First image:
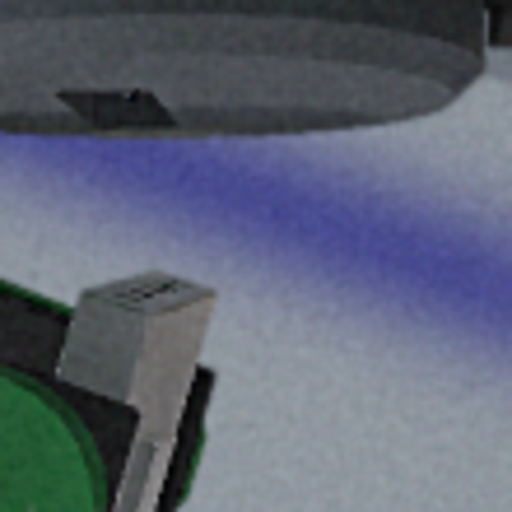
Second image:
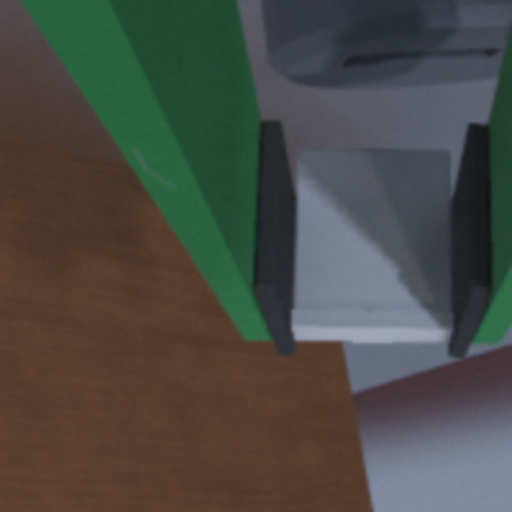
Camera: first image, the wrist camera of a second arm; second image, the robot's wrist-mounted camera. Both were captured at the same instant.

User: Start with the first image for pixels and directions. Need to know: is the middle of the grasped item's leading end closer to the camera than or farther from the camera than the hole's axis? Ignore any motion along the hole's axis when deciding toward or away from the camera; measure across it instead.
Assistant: farther
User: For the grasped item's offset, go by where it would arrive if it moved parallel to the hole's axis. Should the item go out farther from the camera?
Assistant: No
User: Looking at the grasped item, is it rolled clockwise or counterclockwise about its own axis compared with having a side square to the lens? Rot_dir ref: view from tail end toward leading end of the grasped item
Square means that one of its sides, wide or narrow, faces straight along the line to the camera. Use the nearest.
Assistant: counterclockwise
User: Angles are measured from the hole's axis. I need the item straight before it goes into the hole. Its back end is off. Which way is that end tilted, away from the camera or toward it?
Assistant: Away from the camera.
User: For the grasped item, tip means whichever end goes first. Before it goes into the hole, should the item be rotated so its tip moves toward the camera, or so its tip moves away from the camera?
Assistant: It should be rotated so its tip moves away from the camera.
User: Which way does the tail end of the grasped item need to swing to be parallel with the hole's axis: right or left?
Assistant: right
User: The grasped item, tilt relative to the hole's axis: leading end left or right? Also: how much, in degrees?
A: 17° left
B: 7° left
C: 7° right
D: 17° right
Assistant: D
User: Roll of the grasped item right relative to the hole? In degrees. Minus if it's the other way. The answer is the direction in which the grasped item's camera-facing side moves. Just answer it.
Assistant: -9
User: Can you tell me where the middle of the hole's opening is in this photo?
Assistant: (121, 111)
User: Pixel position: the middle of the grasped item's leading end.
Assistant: (154, 289)
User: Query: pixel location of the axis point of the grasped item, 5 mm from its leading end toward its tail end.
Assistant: (134, 354)
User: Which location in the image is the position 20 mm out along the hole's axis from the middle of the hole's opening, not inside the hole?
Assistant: (122, 403)
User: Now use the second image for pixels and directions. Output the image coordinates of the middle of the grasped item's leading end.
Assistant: (374, 157)
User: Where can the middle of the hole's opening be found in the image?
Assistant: (422, 56)
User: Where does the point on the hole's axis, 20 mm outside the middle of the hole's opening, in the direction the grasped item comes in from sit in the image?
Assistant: (440, 215)
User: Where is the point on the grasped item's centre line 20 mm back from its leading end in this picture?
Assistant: (372, 313)
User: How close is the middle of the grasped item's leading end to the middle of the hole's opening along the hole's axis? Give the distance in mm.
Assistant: 12.0 mm
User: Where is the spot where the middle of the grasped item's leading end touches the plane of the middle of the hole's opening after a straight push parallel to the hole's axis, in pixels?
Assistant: (363, 62)
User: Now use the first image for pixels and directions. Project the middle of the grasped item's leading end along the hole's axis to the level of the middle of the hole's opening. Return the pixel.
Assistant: (152, 123)
